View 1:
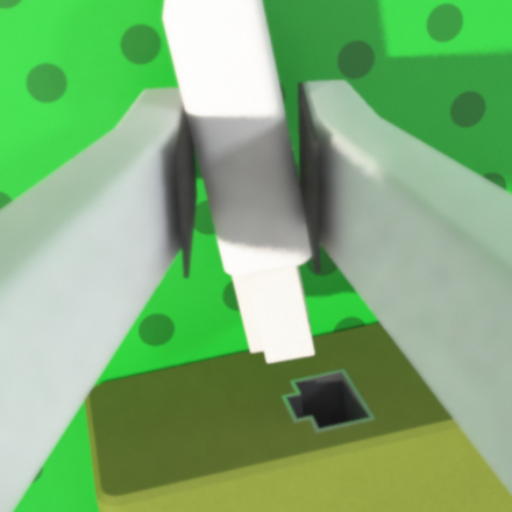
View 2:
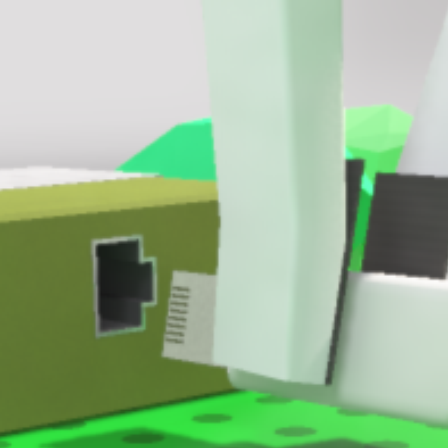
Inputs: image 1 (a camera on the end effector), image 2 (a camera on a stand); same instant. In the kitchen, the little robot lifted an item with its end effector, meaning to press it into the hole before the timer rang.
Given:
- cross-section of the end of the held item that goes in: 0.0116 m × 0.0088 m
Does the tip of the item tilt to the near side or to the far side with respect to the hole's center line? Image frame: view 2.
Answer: Near side
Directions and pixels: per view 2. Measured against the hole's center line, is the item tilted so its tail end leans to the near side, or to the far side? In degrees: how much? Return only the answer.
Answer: 4.9 degrees to the far side
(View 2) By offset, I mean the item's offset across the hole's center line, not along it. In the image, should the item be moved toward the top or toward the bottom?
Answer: Top
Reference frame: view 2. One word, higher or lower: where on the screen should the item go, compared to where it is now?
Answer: higher
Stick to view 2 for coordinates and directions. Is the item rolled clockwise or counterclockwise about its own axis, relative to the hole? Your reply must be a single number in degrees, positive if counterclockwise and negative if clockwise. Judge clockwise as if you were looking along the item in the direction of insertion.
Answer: -12.3
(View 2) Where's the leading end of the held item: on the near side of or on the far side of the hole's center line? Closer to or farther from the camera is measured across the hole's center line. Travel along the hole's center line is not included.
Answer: Far side
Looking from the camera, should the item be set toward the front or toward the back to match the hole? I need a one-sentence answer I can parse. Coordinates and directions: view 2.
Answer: It should be set toward the front.
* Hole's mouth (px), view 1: [330, 399]
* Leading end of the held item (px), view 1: [288, 337]
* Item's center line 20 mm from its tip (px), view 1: [260, 212]
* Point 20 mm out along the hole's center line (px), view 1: [317, 274]
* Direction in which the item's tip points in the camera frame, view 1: [0.23, 0.90, 0.36]
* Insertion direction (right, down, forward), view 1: [0.14, 0.92, 0.35]
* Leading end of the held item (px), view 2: [184, 315]
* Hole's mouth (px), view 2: [119, 285]
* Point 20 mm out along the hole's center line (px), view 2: [208, 300]
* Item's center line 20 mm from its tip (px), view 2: [291, 331]
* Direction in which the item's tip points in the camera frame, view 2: [-0.65, -0.09, 0.75]
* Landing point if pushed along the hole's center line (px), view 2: [145, 308]
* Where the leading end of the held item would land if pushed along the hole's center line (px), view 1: [295, 392]
